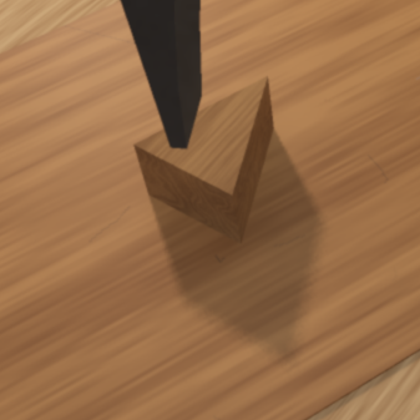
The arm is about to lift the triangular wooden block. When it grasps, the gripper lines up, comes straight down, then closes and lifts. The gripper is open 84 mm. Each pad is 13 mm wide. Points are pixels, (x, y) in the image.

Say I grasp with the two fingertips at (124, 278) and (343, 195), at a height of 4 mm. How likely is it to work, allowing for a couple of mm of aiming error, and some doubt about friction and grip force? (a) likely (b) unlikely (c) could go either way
c
